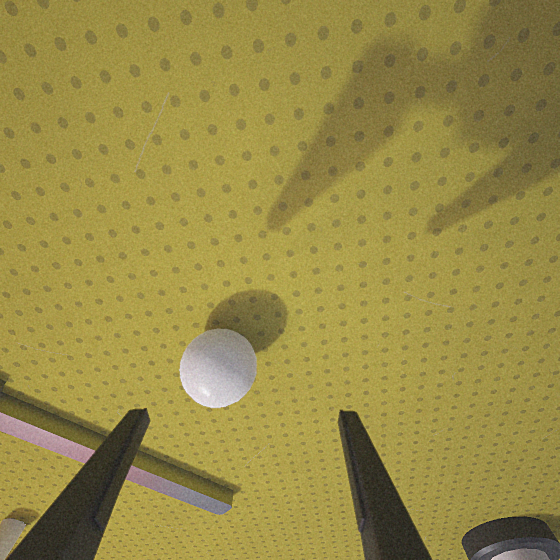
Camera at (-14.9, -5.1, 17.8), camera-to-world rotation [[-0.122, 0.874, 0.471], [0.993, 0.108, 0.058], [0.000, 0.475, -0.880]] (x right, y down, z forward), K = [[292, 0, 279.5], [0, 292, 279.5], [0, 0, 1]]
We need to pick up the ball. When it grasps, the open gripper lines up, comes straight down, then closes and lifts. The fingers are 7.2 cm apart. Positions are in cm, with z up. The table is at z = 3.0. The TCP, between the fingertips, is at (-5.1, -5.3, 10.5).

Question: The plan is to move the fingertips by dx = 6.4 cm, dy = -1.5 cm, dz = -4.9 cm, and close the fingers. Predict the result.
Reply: The fingers miss it, and close on air.

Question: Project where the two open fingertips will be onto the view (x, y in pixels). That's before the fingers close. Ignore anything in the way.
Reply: (164, 410) and (279, 411)

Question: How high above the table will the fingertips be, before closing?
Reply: 2.6 cm

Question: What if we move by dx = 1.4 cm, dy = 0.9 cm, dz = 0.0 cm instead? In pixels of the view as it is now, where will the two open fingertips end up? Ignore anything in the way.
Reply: (174, 438) and (352, 439)

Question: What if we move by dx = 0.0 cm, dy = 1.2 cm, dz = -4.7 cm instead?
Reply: (208, 337) and (345, 338)

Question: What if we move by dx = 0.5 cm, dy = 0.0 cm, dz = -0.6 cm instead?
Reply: (156, 408) and (333, 409)

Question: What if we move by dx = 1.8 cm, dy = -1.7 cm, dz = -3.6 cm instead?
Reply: (147, 372) and (286, 374)

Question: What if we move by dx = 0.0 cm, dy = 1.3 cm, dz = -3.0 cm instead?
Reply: (202, 360) and (354, 361)
